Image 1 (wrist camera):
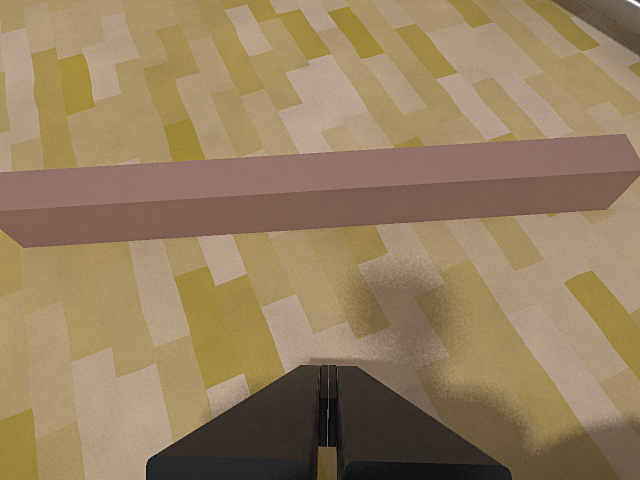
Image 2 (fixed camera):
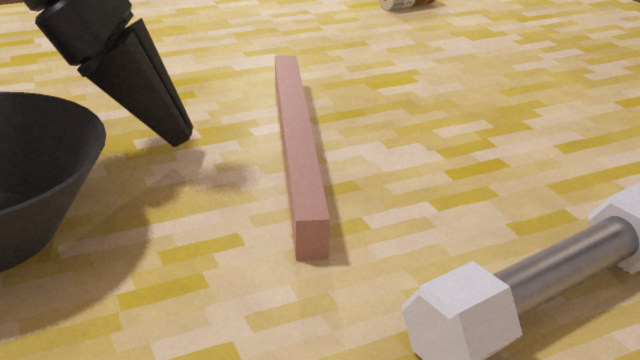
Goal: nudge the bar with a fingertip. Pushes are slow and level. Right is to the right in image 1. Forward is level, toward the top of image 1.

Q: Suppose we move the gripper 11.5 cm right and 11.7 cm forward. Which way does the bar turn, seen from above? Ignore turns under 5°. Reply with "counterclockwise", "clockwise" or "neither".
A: counterclockwise
